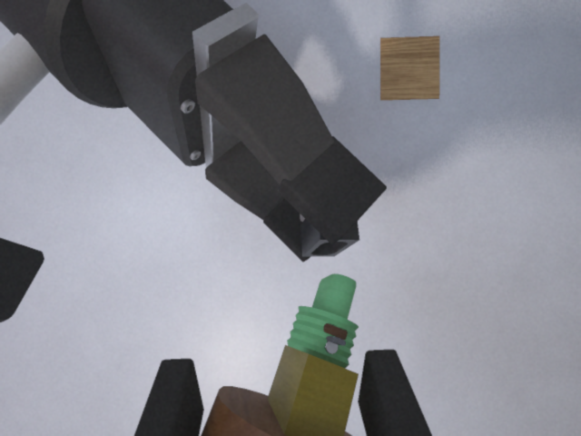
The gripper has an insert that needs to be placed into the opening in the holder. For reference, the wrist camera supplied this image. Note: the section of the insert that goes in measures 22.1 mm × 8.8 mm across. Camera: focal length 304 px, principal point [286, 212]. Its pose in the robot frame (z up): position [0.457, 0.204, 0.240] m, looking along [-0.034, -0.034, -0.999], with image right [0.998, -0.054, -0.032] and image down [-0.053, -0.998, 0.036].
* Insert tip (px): [337, 281]
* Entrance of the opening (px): [328, 249]
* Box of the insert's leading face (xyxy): [321, 273, 356, 287]
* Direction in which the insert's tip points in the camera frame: [0.34, -0.86, 0.38]
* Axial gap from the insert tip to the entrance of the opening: 12.4 mm
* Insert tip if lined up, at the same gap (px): [331, 282]
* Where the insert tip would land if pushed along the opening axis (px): [334, 246]

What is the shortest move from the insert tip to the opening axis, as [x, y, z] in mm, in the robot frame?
[-2.0, -1.3, -3.3]

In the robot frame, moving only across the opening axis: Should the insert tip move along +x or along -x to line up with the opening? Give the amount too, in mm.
-x, 2.0 mm

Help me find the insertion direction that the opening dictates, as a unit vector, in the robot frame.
[0.00, 0.93, -0.37]

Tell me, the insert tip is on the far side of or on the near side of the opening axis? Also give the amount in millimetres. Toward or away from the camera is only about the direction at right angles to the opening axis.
Near side, 3.3 mm

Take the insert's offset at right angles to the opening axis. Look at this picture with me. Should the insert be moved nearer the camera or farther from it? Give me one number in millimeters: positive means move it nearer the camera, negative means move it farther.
-3.3 mm

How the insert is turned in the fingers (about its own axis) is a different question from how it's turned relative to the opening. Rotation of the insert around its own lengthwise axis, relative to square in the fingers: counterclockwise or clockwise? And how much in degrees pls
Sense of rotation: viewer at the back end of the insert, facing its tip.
Clockwise, 9.1 degrees

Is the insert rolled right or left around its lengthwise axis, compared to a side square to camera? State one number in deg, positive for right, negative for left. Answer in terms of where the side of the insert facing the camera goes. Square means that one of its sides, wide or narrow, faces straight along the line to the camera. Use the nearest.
15.5

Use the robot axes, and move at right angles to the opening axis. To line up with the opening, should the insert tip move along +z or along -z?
-z

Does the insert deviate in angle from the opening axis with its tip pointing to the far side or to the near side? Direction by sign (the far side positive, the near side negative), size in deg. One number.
7.5
